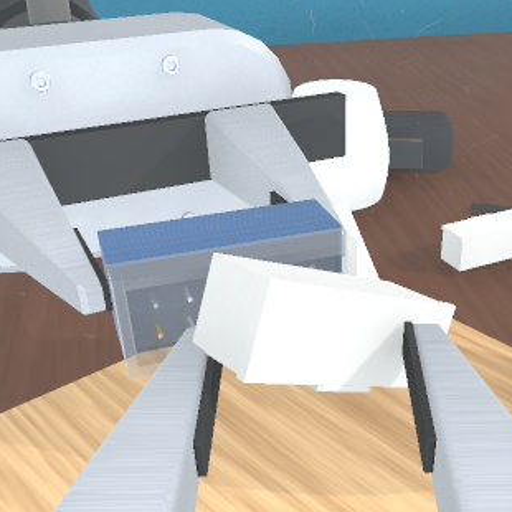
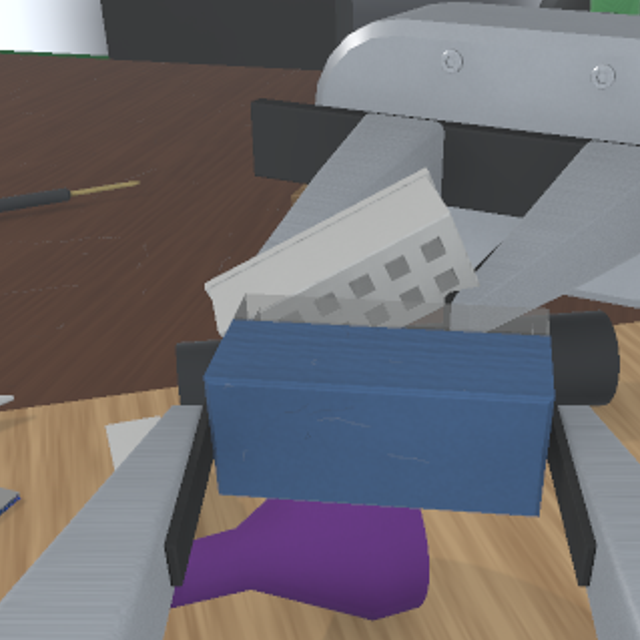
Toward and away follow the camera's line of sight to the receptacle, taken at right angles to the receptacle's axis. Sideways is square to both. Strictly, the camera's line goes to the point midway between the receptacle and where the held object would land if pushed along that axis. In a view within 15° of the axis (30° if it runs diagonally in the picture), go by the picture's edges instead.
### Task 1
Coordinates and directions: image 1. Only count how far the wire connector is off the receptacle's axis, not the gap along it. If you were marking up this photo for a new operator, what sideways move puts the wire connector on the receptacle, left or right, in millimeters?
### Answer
Left, 7.9 mm

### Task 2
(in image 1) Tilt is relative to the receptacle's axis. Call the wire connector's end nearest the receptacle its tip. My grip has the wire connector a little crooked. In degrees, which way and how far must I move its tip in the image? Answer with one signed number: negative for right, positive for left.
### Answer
-19°

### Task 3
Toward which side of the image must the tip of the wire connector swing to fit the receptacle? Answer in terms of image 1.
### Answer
Right

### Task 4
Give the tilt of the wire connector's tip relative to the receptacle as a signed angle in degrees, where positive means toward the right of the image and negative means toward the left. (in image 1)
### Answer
-19°

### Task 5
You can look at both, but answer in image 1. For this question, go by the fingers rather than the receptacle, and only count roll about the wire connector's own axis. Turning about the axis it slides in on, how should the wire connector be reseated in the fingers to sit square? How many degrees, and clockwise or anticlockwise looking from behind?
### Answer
21 degrees anticlockwise

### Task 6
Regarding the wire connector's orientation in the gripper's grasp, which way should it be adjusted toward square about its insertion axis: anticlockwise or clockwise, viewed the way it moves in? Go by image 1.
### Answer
Anticlockwise

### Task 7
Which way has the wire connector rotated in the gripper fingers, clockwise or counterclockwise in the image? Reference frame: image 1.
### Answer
Clockwise

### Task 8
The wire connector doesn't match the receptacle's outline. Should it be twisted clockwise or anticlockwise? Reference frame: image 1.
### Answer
anticlockwise

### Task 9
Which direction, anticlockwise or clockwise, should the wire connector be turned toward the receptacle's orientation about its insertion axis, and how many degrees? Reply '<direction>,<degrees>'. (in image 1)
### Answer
anticlockwise,24

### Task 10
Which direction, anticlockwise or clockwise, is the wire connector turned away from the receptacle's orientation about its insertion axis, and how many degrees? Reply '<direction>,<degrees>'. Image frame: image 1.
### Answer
clockwise,24
